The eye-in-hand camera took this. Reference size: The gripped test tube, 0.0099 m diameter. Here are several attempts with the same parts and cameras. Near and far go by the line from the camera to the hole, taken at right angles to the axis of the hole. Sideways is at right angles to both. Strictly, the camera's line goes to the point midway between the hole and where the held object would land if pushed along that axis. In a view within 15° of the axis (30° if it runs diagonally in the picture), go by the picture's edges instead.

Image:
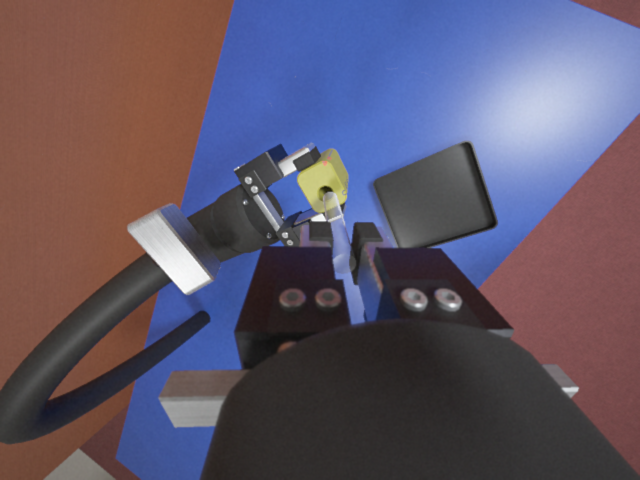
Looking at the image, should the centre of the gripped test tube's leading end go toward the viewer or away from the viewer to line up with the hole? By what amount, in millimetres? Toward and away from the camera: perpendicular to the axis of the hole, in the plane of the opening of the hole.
away, 2.5 mm
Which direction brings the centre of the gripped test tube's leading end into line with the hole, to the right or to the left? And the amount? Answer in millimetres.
left, 4.1 mm
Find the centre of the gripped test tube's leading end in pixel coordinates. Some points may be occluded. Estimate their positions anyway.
(330, 198)

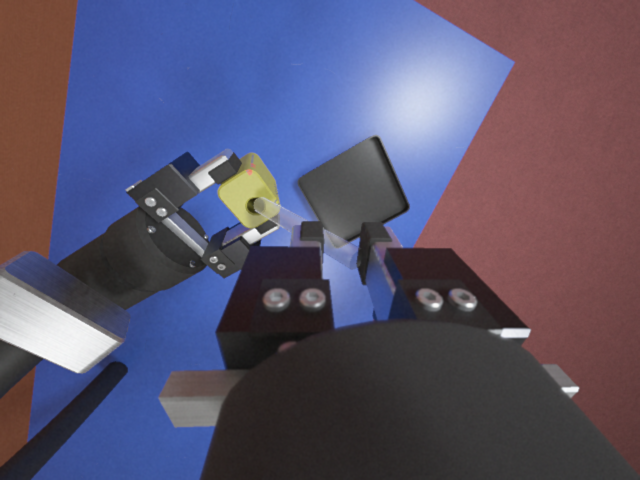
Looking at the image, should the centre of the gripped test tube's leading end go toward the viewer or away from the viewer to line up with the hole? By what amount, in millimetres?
away, 4.2 mm
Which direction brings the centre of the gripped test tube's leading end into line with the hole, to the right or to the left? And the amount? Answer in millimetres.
left, 2.7 mm
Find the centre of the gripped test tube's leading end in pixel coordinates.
(260, 204)

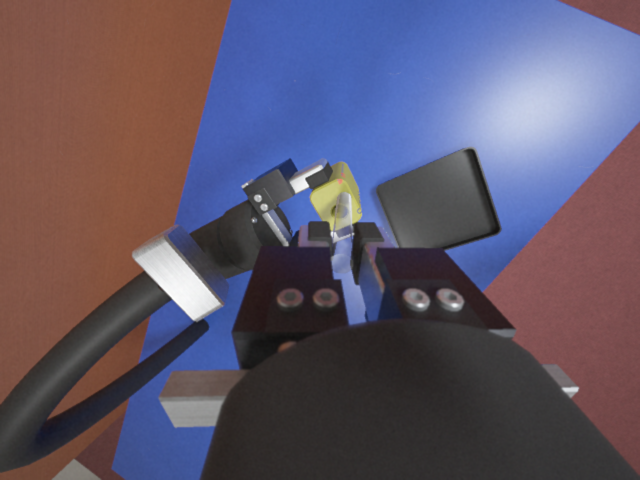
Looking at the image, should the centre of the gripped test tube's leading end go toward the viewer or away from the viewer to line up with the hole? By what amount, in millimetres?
away, 10.4 mm
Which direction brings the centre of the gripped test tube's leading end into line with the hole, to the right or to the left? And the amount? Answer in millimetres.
left, 2.5 mm
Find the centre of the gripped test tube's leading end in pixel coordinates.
(344, 198)

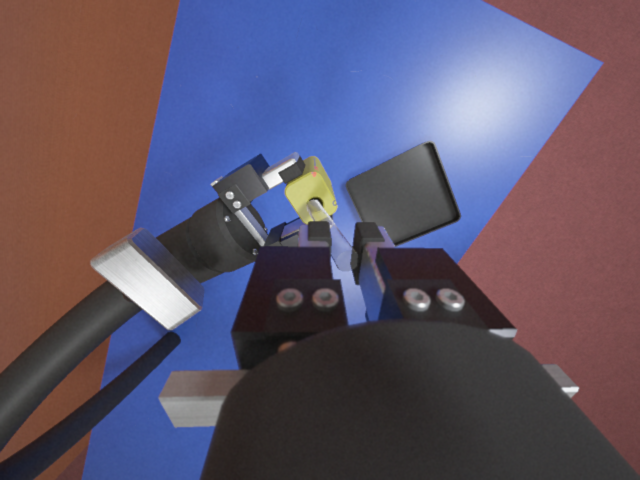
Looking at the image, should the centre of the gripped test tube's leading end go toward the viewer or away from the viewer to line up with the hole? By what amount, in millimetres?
away, 1.3 mm
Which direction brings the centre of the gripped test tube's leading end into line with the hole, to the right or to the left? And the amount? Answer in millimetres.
right, 1.7 mm
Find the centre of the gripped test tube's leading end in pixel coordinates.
(313, 206)

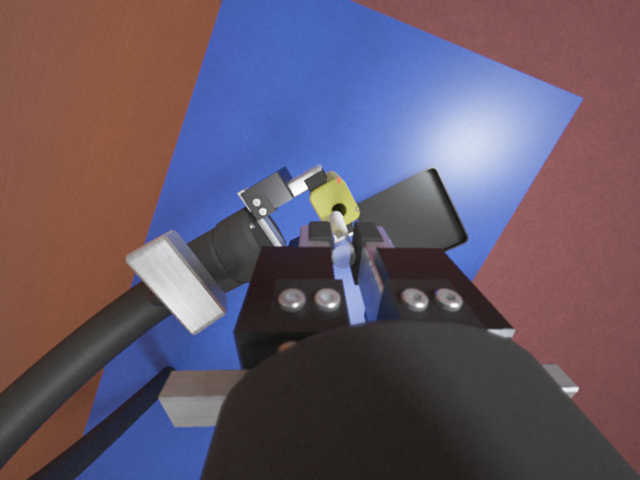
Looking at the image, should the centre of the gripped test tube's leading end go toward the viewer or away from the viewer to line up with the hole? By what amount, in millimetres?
toward, 1.4 mm
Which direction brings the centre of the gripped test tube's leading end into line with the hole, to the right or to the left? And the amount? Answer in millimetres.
right, 3.9 mm
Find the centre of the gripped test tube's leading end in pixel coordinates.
(335, 217)

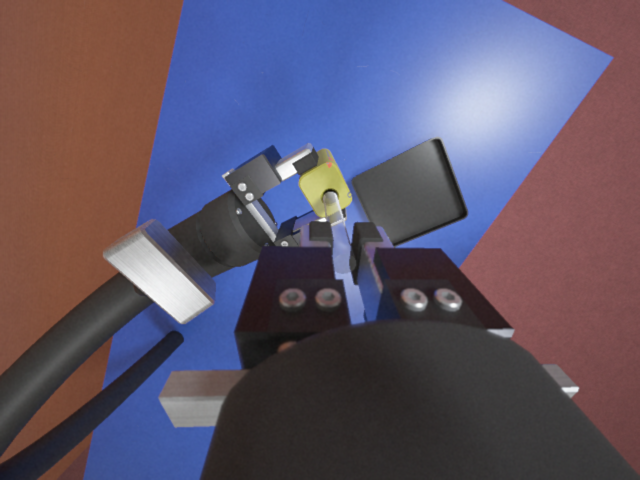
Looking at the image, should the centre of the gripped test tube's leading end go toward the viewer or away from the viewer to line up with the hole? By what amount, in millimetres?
0.0 mm
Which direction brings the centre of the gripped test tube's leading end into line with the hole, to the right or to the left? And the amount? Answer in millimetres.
0.0 mm
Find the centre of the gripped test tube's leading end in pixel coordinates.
(330, 198)

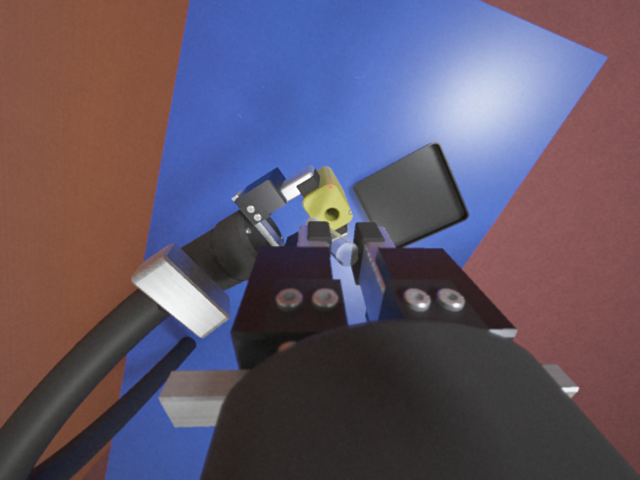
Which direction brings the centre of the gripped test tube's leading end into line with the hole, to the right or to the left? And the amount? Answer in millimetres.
right, 14.7 mm
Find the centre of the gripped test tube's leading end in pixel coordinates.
(312, 223)

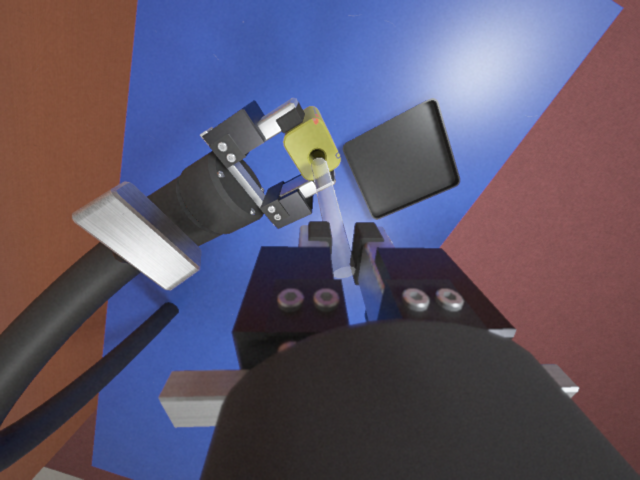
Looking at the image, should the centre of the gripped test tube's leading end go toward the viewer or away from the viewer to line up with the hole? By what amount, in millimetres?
toward, 0.1 mm
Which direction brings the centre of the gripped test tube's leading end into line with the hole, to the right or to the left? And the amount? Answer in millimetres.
left, 0.3 mm
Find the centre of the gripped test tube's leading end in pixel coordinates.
(318, 164)
